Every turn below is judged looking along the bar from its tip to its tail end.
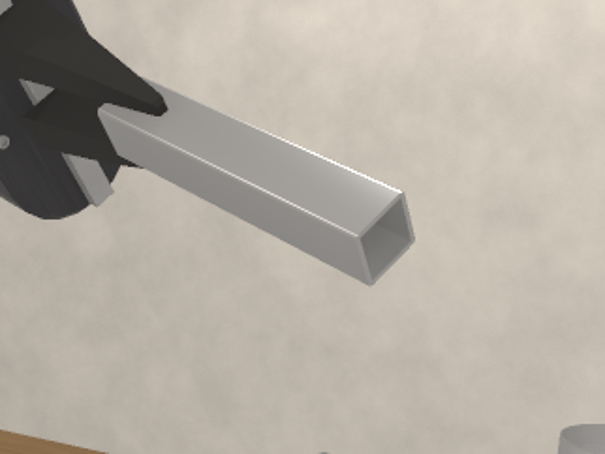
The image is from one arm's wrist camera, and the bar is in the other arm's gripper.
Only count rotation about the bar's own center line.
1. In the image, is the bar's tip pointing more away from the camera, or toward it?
toward

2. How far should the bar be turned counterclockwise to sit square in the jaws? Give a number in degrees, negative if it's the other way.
1
